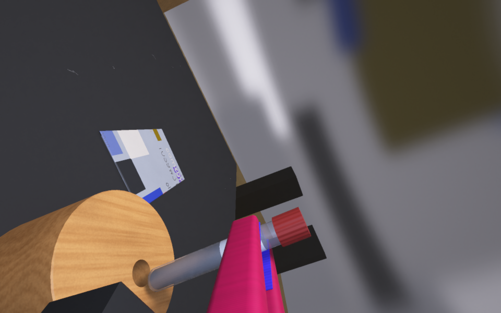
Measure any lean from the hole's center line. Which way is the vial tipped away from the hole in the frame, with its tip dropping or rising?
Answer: dropping
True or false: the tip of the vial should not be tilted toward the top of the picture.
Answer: False
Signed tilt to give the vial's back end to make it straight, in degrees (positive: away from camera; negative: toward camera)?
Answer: +1.9°
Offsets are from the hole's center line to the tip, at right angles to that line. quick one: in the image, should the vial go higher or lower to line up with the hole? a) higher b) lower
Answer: a
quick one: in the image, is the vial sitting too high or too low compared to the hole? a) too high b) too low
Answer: b
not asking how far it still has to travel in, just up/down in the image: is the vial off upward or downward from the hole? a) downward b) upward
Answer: a
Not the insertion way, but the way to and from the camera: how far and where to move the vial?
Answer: 5.1 mm closer to the camera
